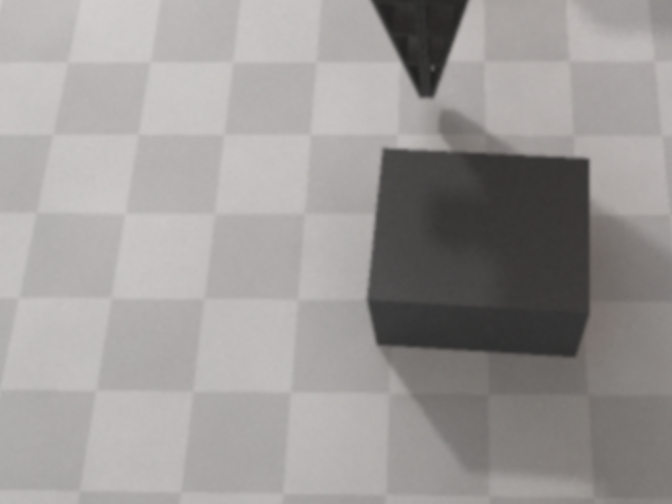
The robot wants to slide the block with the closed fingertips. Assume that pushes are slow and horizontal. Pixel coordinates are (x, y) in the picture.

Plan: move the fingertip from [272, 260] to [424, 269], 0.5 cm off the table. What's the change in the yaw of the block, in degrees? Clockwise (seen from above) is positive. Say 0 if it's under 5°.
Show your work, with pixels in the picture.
In the picture, it goes mostly right.
The center of mass is at [480, 254]. Projected to the push's height, it's at [479, 272].
The push's line passes through the center of mass.
Pushing right, through the center of mass, slides it with almost no turn.
Answer: 0
